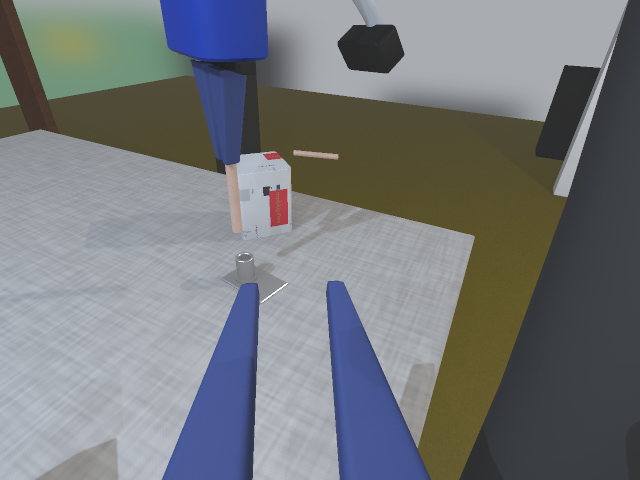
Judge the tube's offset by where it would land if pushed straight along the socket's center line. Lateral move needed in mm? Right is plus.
3.5 mm
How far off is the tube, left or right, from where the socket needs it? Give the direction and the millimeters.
3.5 mm left
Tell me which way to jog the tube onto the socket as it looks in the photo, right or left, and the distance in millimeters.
Right, 3.5 millimeters
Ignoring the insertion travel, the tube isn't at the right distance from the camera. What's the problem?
It's too far from the camera.
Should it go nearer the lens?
Yes
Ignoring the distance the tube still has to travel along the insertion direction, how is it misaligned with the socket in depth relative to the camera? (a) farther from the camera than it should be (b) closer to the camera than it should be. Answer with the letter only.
a
